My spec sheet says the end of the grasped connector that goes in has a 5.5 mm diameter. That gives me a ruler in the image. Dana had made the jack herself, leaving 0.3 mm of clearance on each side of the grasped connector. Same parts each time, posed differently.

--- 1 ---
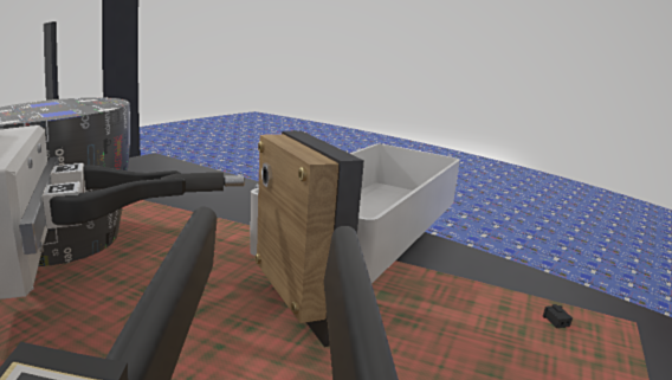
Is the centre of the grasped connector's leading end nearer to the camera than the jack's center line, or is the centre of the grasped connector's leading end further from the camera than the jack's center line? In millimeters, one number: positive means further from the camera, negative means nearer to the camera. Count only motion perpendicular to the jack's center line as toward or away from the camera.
+1

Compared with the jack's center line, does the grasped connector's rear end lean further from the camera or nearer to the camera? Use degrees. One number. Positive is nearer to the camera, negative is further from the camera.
-12

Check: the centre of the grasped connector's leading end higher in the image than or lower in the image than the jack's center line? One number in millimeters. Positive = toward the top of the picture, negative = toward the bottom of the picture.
-2

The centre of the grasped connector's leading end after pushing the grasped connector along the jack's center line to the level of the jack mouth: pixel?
(265, 179)

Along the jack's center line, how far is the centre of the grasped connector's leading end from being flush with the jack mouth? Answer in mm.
11 mm

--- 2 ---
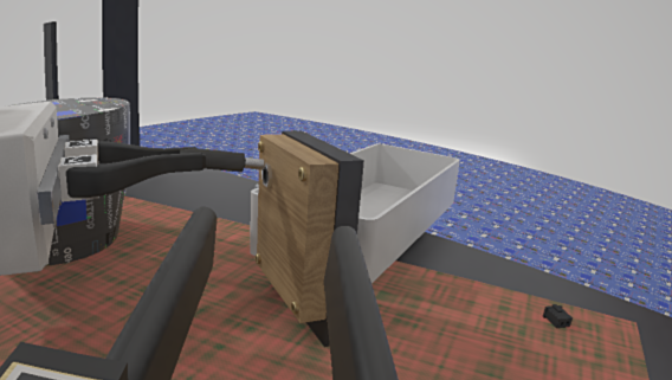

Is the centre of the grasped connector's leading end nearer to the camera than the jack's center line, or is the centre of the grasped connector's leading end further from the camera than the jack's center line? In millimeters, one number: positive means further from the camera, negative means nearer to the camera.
-5

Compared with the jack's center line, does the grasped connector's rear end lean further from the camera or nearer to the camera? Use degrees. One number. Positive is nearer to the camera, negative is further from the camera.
-4

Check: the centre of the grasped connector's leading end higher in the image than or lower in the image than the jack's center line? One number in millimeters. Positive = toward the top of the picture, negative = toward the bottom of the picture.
+5

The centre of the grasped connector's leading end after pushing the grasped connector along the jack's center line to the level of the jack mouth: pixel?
(267, 164)

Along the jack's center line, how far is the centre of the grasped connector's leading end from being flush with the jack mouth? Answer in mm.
2 mm

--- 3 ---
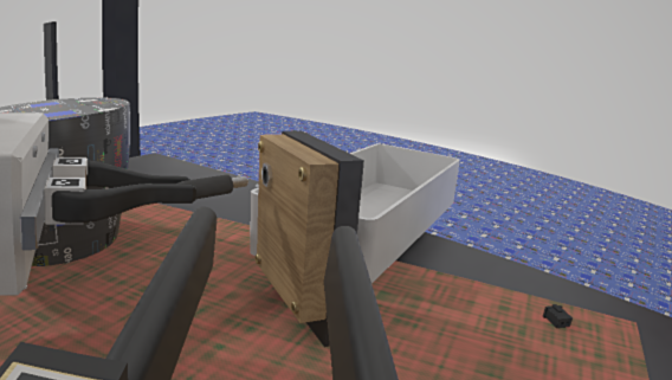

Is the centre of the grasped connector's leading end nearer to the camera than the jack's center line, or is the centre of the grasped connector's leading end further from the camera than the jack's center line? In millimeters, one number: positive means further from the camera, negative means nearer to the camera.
+3

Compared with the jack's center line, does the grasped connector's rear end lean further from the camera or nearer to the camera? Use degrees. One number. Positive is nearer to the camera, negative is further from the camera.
+18

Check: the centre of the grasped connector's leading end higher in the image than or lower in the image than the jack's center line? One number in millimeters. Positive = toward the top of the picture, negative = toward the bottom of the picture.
-3

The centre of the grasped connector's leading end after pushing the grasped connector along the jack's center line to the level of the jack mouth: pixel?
(263, 180)

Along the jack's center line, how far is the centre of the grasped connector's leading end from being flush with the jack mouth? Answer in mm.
10 mm

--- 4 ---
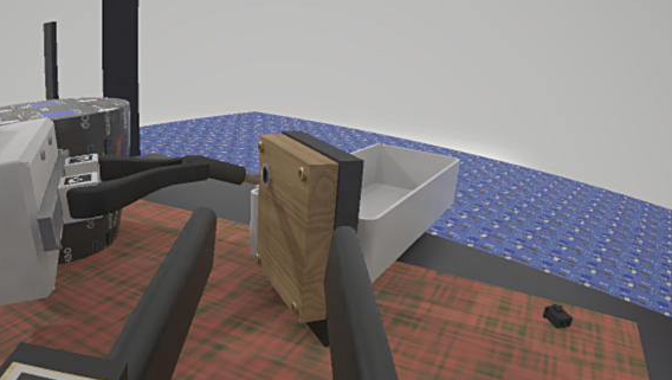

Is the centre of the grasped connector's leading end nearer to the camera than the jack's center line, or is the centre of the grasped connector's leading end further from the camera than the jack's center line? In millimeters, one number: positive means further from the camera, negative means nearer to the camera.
0

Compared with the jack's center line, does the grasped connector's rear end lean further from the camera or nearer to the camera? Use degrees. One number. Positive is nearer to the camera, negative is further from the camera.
+18

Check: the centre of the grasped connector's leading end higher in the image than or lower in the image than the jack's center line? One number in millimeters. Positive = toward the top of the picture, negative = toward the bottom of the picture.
-2

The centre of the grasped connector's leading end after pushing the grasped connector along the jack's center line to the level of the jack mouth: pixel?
(265, 179)

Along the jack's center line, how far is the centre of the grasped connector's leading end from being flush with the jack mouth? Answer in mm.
4 mm

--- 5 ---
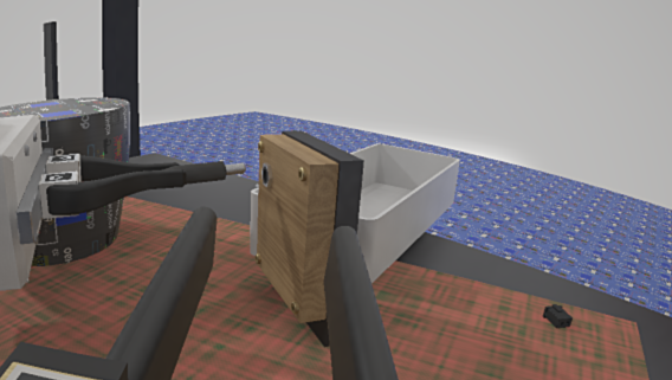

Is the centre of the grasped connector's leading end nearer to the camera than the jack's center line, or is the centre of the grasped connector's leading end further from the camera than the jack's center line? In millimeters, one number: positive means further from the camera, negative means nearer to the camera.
-1

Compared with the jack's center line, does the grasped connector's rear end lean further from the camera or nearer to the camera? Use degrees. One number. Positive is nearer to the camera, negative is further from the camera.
-3

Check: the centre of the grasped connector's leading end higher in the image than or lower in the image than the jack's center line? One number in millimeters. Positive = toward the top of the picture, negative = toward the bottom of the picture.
+4

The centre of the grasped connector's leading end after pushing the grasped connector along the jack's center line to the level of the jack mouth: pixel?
(265, 167)

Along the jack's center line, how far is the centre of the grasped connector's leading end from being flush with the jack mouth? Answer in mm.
11 mm
